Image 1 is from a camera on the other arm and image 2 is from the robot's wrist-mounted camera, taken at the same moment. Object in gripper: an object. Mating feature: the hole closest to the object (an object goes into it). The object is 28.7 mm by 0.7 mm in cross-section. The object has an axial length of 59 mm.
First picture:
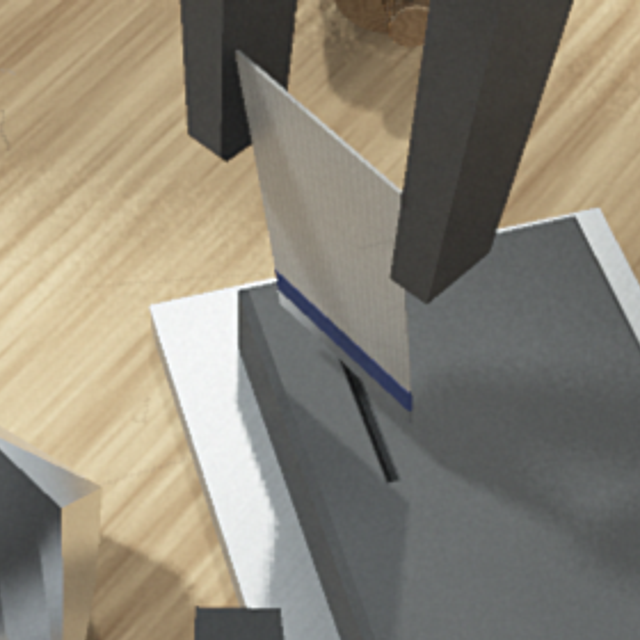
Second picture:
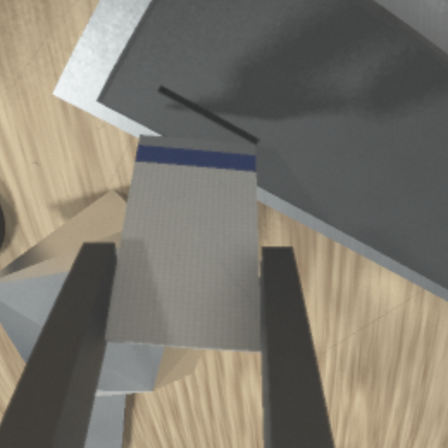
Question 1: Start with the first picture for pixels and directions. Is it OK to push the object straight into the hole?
Not yet. Tilt the object's back end 6° to the right and 9° away from the viewer, pivoting on its tip. Turn it 25° clockwise, as seen from its back end. Shift the object 3.3 mm to the right. Then push it straight in.

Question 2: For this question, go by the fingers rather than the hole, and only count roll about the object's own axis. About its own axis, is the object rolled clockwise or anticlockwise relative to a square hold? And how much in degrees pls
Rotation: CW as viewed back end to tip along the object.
clockwise, 6°
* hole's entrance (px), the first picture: (362, 402)
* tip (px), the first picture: (345, 361)
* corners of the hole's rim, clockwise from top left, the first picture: (328, 329), (339, 327), (399, 479), (387, 482)
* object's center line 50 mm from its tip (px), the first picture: (321, 164)
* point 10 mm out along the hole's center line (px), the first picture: (367, 363)
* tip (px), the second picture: (197, 140)
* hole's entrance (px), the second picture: (210, 116)
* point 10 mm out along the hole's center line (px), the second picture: (208, 134)
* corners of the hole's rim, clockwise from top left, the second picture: (161, 86), (260, 140), (256, 145), (158, 91)
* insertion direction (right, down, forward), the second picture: [0.00, -0.59, 0.81]
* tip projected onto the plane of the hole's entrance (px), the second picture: (199, 122)
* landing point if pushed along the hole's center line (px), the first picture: (341, 399)

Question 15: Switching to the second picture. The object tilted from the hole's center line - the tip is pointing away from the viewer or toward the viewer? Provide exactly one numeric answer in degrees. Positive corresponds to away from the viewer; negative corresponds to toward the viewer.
-10

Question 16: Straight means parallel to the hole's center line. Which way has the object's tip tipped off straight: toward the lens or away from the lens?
Toward the lens, by 10°.

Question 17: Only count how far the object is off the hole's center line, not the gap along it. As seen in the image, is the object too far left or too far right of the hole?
Too far left
